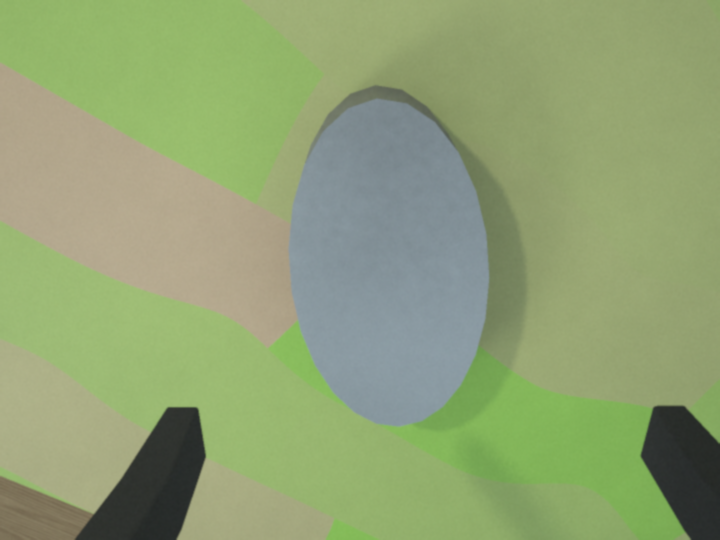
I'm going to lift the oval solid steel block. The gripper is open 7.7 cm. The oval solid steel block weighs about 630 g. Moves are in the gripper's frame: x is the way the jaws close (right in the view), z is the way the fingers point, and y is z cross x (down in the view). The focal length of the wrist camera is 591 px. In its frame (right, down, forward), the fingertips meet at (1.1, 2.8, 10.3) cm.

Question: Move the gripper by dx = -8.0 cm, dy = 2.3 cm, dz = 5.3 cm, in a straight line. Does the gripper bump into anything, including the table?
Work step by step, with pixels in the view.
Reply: Path of the gripper's tip: (423, 433) to (110, 363)
Height above the table: 8.1 cm to 2.8 cm
Nothing is in the way.
Answer: No.

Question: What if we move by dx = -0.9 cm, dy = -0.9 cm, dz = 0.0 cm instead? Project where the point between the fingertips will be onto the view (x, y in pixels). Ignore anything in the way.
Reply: (371, 390)

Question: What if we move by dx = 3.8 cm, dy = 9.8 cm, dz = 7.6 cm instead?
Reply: (498, 497)

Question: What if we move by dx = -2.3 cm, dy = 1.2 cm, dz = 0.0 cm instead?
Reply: (294, 484)

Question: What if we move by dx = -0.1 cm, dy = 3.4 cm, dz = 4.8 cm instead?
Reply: (398, 410)

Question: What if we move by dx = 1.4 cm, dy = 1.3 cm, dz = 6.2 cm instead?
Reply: (451, 316)

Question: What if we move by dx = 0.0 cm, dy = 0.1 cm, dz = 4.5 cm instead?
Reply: (406, 307)

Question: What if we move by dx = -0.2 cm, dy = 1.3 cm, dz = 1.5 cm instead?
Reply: (404, 429)
